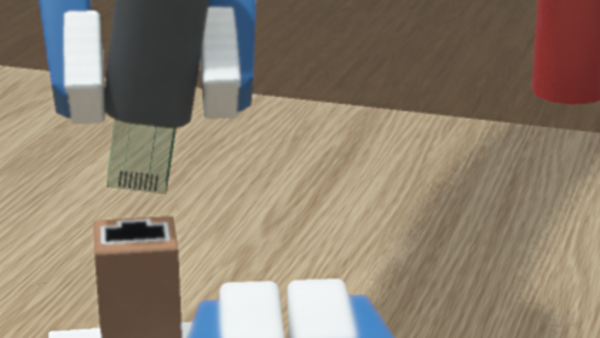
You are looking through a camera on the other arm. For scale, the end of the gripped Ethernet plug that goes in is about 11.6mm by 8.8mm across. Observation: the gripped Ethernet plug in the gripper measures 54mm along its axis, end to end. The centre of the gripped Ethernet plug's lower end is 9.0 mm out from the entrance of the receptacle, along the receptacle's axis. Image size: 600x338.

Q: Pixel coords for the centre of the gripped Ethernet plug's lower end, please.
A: (136, 184)

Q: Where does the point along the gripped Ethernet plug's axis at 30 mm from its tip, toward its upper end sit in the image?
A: (156, 38)

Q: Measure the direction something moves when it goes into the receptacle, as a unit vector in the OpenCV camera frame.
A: [-0.01, 0.89, 0.45]

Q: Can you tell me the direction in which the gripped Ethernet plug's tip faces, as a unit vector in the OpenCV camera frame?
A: [-0.18, 0.89, 0.42]

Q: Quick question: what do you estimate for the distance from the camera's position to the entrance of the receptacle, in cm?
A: 27.9 cm

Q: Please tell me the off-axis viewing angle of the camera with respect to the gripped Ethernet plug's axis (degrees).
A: 67°

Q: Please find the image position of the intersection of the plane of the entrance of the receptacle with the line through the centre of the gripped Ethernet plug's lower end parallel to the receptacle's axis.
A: (138, 226)

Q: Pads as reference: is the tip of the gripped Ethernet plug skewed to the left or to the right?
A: left

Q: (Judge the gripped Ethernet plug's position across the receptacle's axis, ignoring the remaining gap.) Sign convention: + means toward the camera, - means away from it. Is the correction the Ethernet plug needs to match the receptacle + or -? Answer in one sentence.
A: The correction is +.

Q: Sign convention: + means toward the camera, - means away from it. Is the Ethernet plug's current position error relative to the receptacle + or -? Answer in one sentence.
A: The error is -.

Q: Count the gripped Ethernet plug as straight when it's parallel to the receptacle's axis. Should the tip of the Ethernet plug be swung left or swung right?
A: It should be swung right.

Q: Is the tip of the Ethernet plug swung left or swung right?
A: It's swung left.
